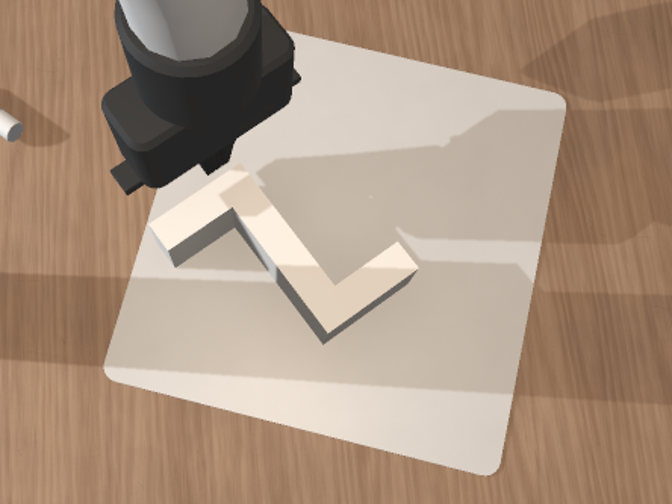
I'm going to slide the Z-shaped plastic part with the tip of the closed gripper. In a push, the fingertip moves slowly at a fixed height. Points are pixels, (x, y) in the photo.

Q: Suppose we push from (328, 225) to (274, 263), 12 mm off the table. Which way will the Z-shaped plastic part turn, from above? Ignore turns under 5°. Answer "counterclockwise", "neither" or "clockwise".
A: neither
